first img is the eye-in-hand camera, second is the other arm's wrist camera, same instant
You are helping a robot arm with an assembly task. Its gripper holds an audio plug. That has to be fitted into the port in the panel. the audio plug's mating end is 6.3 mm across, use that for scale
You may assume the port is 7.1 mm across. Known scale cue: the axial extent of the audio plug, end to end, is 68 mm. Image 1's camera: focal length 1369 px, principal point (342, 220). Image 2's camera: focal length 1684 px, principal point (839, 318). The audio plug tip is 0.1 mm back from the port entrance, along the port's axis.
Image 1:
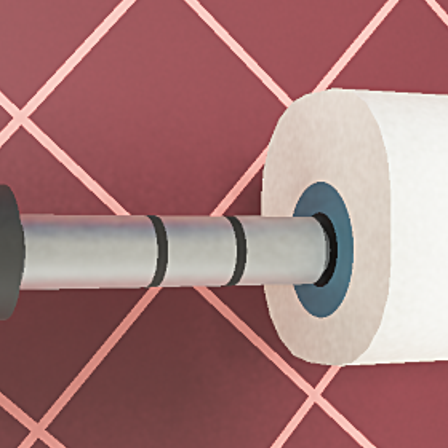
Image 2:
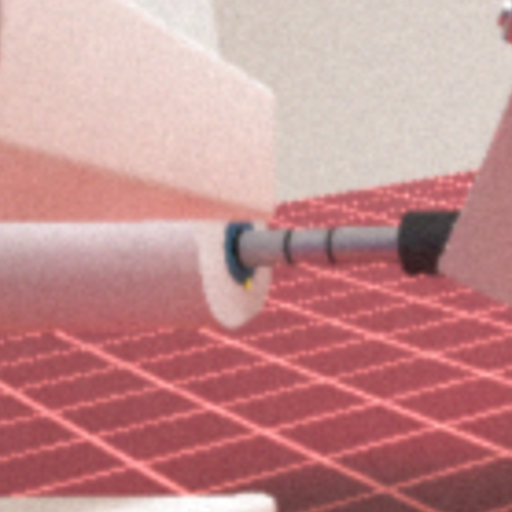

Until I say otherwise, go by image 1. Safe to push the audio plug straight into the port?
Yes. It's lined up and straight, so guide it straight in.

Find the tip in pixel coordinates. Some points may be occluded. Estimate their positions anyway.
(318, 250)

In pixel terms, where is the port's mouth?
(319, 249)

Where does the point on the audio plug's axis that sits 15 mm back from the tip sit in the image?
(170, 251)

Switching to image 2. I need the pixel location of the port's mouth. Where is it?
(241, 249)

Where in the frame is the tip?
(242, 248)

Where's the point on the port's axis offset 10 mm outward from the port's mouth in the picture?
(296, 247)

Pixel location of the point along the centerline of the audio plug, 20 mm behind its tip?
(353, 245)

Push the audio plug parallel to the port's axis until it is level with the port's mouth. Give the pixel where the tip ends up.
(241, 248)

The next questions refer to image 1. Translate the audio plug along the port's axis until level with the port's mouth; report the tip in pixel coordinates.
(320, 250)
